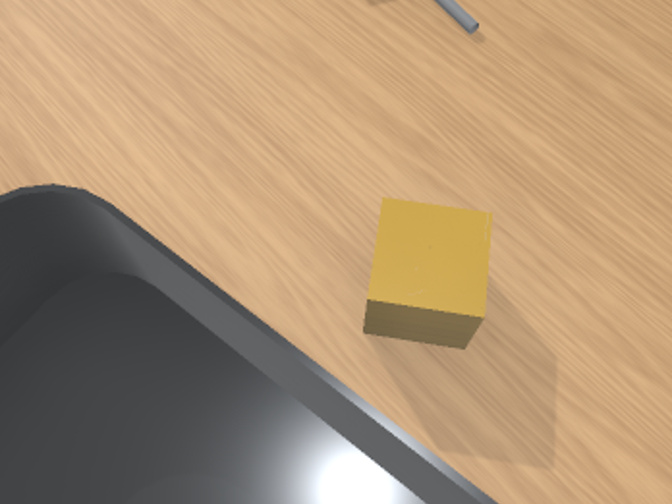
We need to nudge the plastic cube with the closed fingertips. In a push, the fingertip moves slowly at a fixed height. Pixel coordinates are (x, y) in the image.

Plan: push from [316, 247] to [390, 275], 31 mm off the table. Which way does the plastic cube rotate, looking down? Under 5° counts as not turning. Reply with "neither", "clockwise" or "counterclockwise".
counterclockwise
